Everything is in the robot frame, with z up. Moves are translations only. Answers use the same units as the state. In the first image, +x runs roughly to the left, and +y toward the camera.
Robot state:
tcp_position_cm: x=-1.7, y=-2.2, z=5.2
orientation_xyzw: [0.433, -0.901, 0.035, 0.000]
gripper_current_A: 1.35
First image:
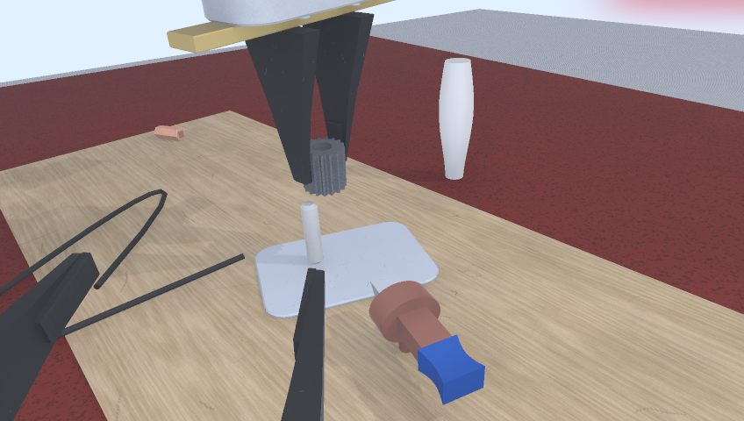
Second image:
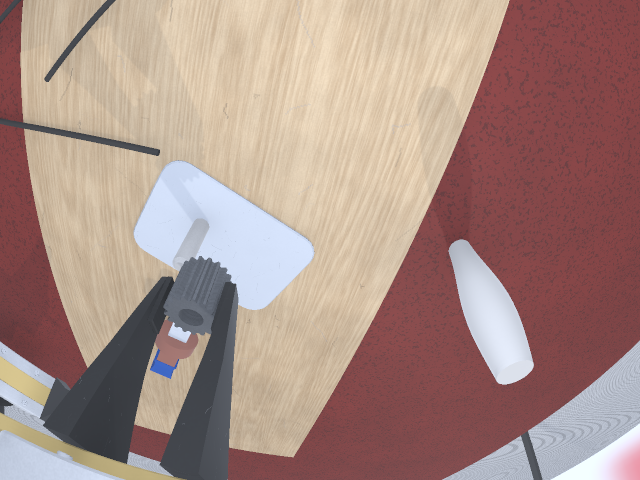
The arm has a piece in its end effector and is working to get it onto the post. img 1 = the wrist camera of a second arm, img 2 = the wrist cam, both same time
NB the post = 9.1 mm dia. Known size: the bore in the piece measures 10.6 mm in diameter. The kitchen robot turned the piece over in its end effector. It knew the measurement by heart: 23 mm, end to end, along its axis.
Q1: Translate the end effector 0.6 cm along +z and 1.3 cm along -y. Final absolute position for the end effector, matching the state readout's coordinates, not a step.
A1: x=-1.7, y=-3.5, z=5.8
